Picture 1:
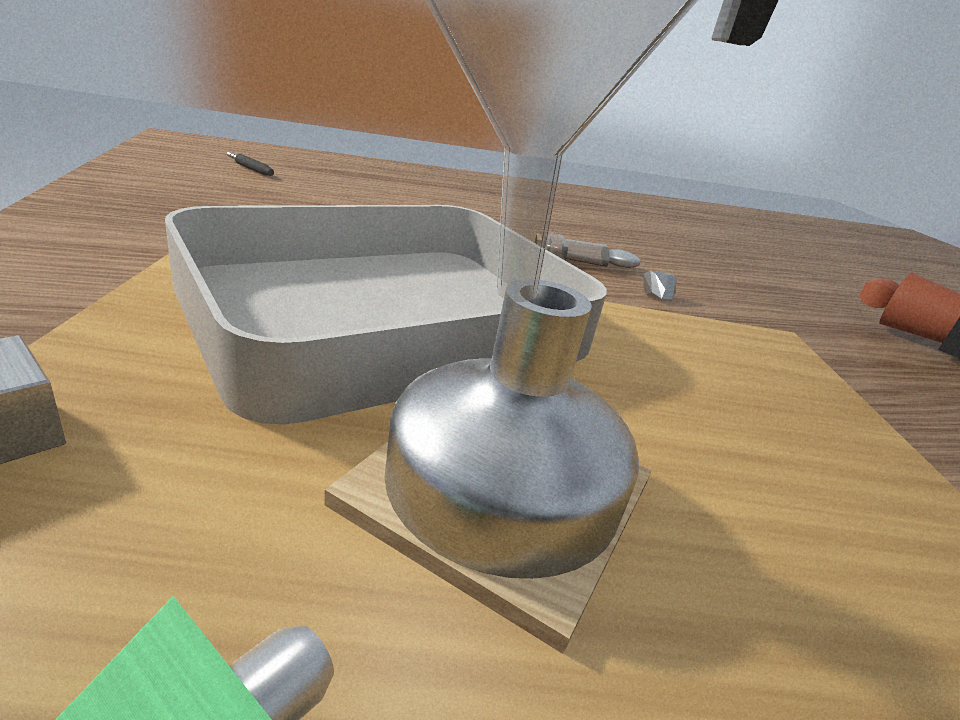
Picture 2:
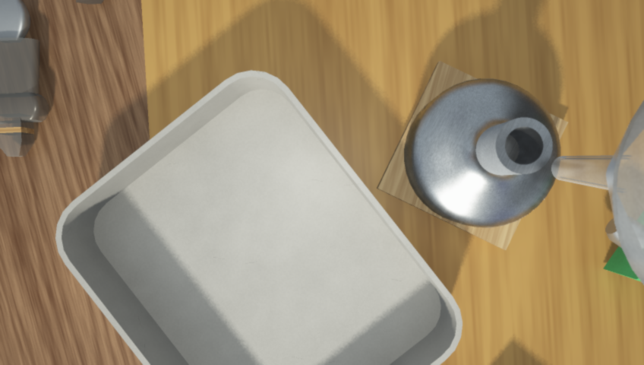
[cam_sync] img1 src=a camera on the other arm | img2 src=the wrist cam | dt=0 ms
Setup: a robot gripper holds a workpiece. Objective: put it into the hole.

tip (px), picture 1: (516, 292)
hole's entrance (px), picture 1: (548, 296)
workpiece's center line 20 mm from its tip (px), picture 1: (528, 194)
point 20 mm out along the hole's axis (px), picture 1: (570, 209)
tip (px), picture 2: (563, 168)
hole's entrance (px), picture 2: (524, 145)
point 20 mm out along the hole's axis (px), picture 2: (553, 140)
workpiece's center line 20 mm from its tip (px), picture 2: (604, 172)
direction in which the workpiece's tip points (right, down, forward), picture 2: [-0.06, -0.09, 0.99]
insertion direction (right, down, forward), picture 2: [0.02, 0.00, 1.00]
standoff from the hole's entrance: 4.2 mm
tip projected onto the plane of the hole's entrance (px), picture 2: (556, 168)
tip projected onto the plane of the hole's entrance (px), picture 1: (512, 310)

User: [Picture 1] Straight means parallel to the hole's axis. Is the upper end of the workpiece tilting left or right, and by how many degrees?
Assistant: Left, 5 degrees

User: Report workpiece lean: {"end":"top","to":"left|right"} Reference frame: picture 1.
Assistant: {"end":"top","to":"left"}

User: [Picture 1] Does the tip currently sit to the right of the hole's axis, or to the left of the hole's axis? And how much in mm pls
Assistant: left, 6.9 mm

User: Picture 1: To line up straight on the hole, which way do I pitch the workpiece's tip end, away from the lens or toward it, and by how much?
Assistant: Toward the lens, 5°

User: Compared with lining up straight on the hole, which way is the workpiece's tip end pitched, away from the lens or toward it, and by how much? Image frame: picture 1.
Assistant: Away from the lens, 5°

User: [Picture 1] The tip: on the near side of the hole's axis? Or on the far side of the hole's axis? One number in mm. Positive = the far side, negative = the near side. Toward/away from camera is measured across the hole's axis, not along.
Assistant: -12.0

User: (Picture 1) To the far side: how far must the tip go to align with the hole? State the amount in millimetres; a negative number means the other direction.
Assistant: 12.0
